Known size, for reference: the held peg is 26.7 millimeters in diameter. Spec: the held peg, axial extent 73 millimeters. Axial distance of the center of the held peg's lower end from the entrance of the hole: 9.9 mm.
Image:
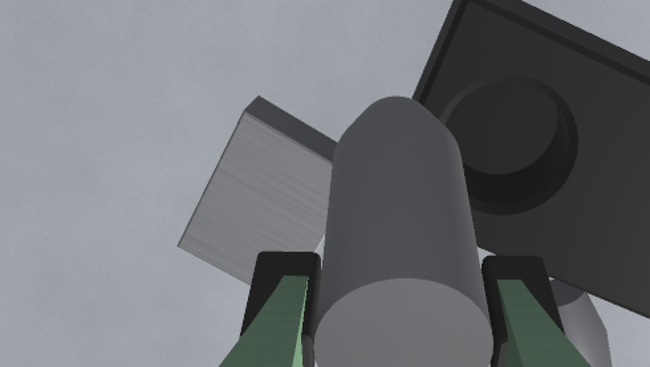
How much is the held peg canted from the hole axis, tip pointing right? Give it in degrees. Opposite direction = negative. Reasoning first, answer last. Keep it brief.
Tip at (396, 134)
50 mm back along its center line: (400, 263)
If it were straight, that would be at (374, 218)
The difference has a component of 25.2 px right
At about 5.9 px/mm, that's 25.2 / 5.9 = 4.3 mm
Its rear end leans asin(4.3 / 50) = 5° that way, so its tip points left
=> -5

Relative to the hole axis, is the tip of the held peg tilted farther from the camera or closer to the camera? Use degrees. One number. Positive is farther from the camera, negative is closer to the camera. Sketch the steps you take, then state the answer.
Tip at (396, 134)
50 mm back along its center line: (400, 263)
If it were straight, that would be at (374, 218)
The difference has a component of 46.3 px farther from the camera
At about 5.45 px/mm, that's 46.3 / 5.45 = 8.5 mm
Its rear end leans asin(8.5 / 50) = 10° that way, so its tip points closer to the camera
=> -10

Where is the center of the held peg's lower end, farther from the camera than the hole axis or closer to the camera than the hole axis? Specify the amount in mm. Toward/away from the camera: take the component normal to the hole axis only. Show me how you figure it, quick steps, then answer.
Tip at (396, 134), hole at (505, 147)
Gap along the axis ≈ 9.9 mm
Pushed straight in, it lands at (399, 122)
Its miss has a component of 23.9 px closer to the camera
Scale that way ≈ 4.2 px/mm
Offset = 23.9 / 4.2 = 5.7 mm
=> closer, 5.7 mm

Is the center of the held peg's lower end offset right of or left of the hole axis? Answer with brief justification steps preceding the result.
Tip at (396, 134), hole at (505, 147)
Gap along the axis ≈ 9.9 mm
Pushed straight in, it lands at (399, 122)
Its miss has a component of 106.7 px left
Scale that way ≈ 4.26 px/mm
Offset = 106.7 / 4.26 = 25.0 mm
=> left
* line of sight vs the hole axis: 17 degrees
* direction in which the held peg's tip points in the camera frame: [-0.03, -0.63, 0.77]
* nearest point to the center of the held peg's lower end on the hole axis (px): (507, 160)
